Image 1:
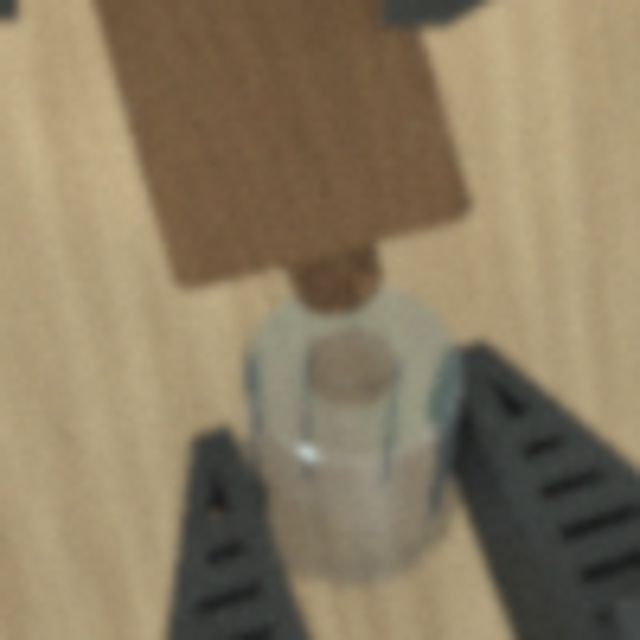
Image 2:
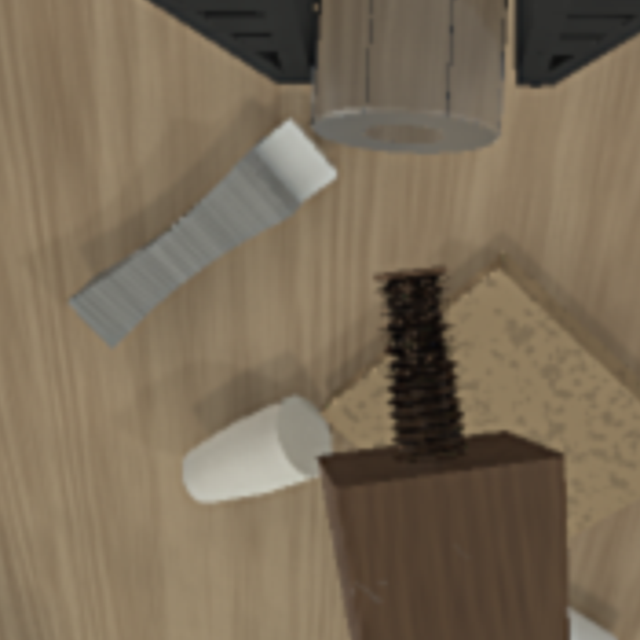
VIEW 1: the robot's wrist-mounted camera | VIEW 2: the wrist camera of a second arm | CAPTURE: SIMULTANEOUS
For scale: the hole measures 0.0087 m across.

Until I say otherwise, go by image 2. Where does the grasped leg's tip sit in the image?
(410, 270)

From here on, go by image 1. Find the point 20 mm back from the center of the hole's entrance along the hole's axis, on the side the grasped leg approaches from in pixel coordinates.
(357, 236)

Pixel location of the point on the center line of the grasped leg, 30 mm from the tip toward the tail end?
(268, 42)

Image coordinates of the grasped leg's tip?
(337, 279)

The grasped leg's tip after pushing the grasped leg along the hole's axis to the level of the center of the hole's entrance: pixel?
(334, 366)

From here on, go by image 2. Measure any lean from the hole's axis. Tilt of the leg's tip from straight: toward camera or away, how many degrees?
Toward, 2.7°

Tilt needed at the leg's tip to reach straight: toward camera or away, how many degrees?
Away, 2.7°

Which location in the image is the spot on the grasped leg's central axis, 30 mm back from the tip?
(443, 563)

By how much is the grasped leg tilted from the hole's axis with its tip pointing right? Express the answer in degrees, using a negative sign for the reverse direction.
-9.7

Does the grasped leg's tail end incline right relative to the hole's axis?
Yes

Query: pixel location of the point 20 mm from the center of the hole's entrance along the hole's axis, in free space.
(393, 328)

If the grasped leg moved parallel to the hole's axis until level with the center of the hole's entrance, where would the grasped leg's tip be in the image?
(418, 136)

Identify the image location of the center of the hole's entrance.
(404, 134)

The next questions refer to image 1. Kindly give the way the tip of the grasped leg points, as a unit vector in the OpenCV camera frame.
[0.27, 0.49, 0.83]

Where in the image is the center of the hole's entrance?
(351, 366)
